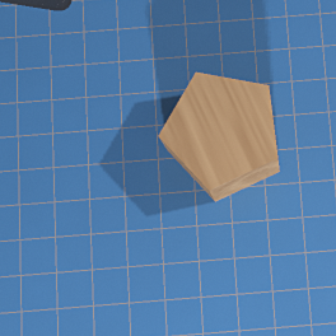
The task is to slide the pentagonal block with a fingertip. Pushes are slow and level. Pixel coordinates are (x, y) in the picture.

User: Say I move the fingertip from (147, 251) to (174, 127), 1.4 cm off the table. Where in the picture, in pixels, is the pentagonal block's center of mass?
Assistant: (224, 135)

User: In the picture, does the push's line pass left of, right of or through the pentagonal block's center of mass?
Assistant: Left of it

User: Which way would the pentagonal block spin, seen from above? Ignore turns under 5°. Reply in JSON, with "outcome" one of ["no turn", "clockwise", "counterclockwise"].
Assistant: {"outcome": "clockwise"}
